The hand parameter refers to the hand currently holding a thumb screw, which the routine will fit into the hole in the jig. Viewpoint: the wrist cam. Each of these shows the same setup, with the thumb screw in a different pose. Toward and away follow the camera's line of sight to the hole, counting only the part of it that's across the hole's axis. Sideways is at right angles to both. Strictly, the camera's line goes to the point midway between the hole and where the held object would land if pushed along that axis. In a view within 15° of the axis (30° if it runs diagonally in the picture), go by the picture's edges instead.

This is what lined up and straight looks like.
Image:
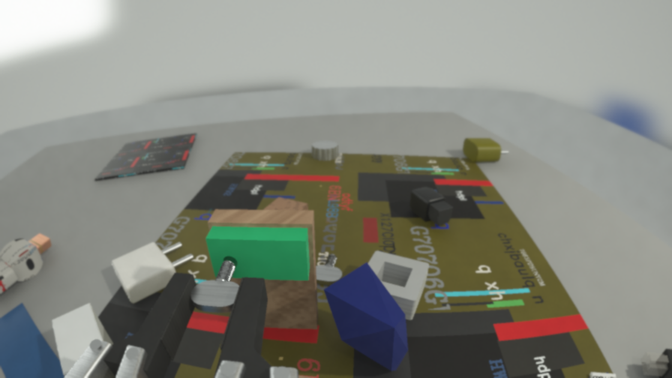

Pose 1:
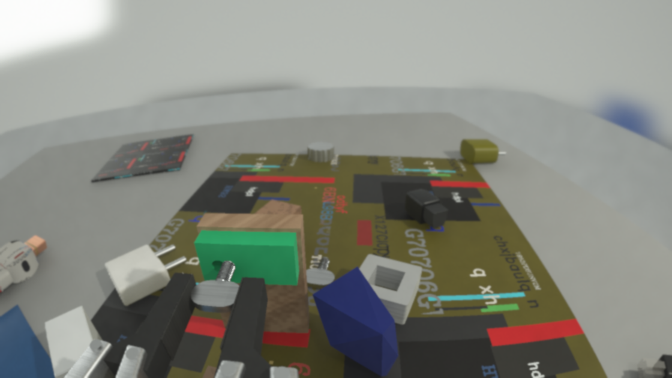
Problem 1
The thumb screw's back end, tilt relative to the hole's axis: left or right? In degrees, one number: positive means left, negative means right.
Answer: 0

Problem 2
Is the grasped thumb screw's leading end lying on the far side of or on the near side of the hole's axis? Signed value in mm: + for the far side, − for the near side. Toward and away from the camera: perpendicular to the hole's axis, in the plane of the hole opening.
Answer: -3
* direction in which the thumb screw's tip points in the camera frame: [0.01, -0.44, 0.90]
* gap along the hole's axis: 0 mm

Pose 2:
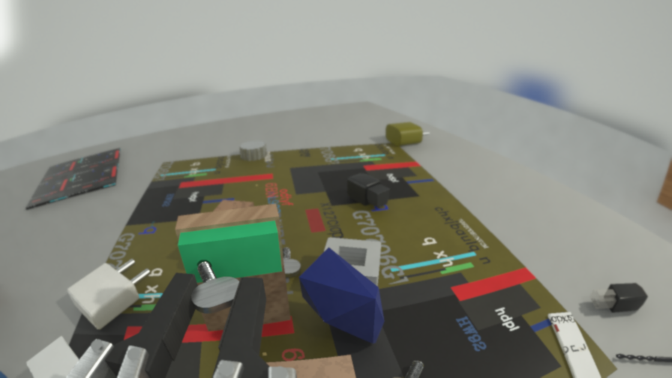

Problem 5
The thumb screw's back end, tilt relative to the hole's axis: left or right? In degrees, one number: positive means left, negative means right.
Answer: -18

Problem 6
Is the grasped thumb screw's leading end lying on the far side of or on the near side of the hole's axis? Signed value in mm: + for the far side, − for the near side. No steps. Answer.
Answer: 0
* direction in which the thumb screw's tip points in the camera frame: [-0.56, -0.38, 0.73]
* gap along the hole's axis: 1 mm

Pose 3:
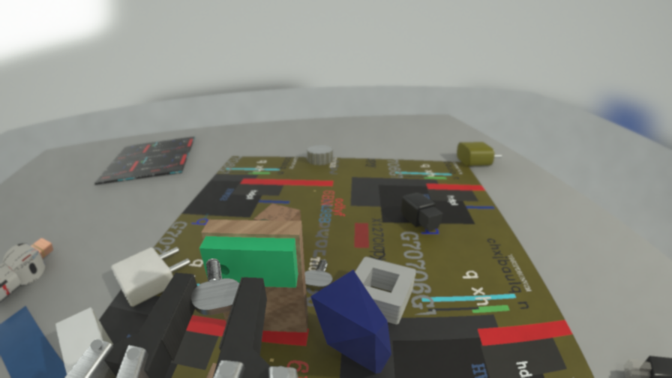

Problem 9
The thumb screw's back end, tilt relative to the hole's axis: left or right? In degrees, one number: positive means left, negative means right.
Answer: -21

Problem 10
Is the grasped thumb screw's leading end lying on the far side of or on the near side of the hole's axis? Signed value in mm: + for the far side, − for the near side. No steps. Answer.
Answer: -8
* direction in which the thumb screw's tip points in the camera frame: [-0.35, -0.51, 0.78]
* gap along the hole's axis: 7 mm

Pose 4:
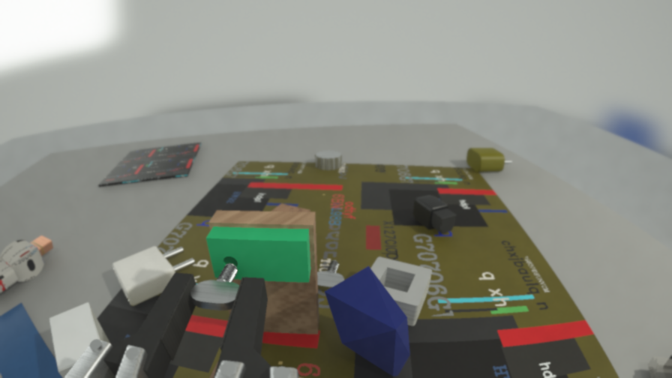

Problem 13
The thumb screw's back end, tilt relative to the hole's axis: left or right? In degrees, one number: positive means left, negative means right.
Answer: 4

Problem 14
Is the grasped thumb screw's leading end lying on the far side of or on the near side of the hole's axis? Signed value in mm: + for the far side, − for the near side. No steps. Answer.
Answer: 2
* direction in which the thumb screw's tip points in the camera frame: [0.04, -0.33, 0.94]
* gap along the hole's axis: 2 mm

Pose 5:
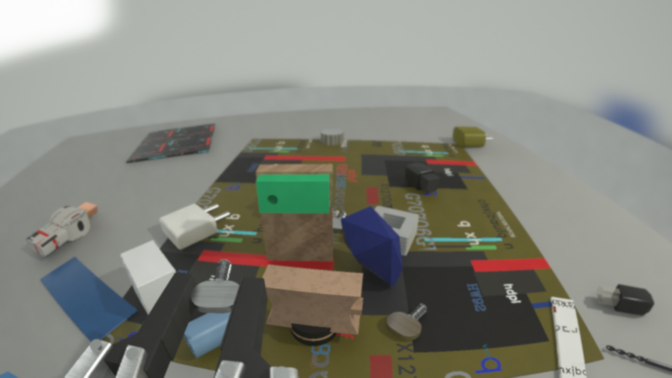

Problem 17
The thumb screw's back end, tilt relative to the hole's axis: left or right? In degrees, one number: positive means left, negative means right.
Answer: -6

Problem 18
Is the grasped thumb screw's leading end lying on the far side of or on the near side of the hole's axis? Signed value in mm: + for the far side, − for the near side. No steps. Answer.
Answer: -1
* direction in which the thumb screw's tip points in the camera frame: [-0.08, -0.49, 0.87]
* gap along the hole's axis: 67 mm

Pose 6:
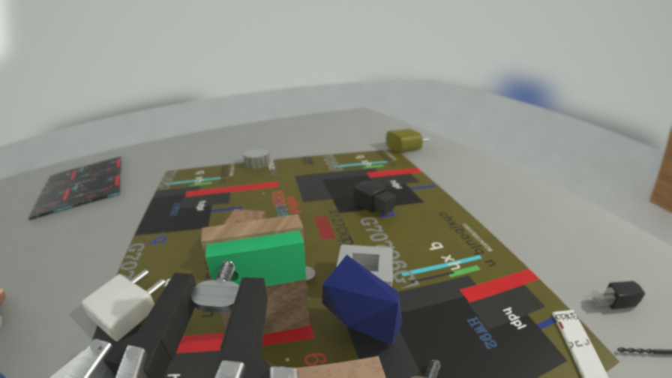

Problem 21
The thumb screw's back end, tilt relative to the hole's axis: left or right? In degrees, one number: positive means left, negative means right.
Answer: 17

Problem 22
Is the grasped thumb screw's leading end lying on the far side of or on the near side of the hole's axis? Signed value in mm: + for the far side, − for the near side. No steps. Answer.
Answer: -7
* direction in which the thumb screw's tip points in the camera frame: [0.00, -0.44, 0.90]
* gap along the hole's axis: 1 mm

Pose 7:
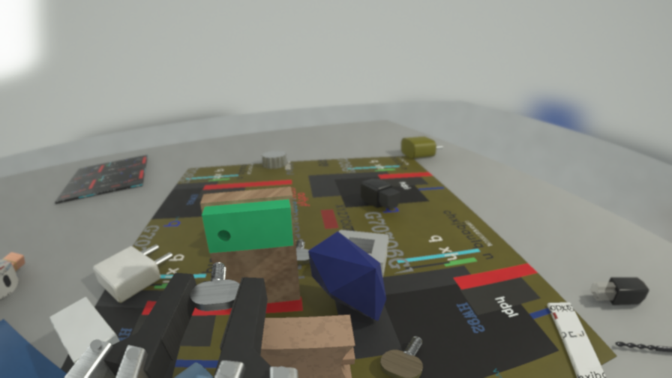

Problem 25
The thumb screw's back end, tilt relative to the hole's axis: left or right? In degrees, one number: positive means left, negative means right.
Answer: -2

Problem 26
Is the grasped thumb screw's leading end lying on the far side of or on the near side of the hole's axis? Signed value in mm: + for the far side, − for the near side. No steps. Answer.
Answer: 3
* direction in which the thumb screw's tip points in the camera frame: [-0.24, -0.36, 0.90]
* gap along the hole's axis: 23 mm
